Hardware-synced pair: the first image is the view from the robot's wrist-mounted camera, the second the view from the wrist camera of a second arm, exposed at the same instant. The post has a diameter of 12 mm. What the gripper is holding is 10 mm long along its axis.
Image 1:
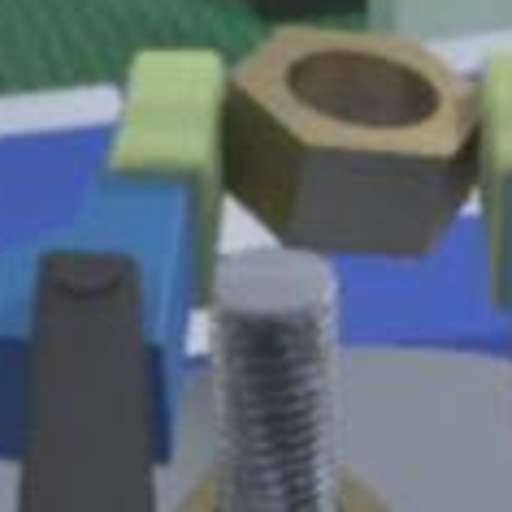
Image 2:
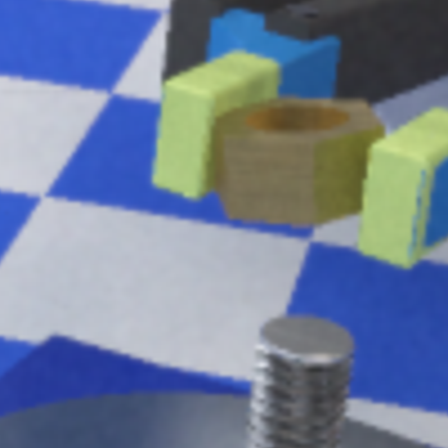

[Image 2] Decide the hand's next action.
Tilt the grasped part's tail end 9° right and 5° closer to the camera, pivoting on its leading end. Shift the grasped part 3.0 mm right and 8.6 mm closer to the camera. Then slide it straight on.
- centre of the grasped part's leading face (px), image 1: [341, 192]
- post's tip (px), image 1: [271, 278]
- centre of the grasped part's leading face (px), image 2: [299, 200]
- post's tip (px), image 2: [307, 335]
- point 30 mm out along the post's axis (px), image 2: [338, 99]
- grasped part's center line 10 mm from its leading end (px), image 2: [296, 120]
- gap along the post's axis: 13.5 mm
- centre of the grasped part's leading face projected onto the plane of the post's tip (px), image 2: [286, 301]
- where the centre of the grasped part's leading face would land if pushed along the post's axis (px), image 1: [341, 320]

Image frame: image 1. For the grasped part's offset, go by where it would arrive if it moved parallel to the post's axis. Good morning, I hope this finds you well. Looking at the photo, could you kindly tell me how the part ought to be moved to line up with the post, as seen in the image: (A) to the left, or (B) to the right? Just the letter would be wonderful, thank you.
A
